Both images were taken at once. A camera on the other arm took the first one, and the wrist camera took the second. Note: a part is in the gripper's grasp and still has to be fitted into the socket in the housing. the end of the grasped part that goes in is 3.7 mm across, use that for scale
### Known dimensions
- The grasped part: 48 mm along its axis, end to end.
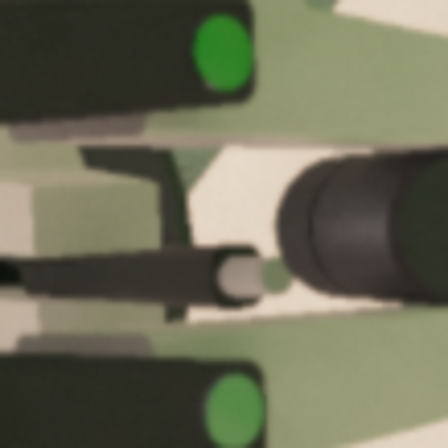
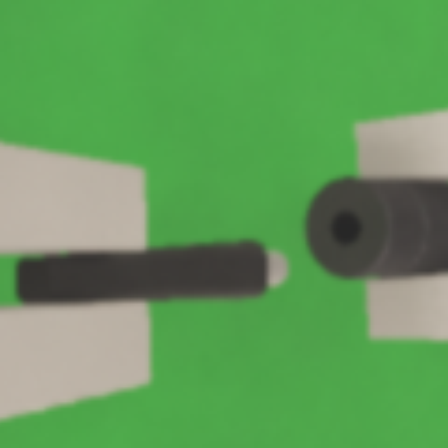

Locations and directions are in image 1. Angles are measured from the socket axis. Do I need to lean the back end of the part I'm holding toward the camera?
No.
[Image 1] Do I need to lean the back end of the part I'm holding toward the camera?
No.
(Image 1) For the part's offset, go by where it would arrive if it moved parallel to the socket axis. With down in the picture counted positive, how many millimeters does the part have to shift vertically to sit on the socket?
-4.5 mm
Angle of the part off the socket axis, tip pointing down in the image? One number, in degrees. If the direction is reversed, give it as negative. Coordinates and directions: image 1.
-1
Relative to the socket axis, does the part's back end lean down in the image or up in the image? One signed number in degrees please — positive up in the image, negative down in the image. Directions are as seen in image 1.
-1
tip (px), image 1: x=277, y=276
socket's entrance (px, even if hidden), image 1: x=343, y=226
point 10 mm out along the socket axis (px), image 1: x=300, y=226
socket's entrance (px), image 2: x=346, y=227
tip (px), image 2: x=273, y=268
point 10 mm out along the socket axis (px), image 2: x=298, y=227
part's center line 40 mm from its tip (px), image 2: x=83, y=277
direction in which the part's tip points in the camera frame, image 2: [0.26, -0.02, 0.97]
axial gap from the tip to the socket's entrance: 15.6 mm
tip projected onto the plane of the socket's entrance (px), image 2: x=348, y=265
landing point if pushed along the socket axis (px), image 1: x=344, y=280
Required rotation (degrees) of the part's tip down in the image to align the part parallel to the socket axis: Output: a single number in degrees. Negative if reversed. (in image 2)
0
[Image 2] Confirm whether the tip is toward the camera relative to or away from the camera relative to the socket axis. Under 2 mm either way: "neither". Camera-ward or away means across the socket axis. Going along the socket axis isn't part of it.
neither
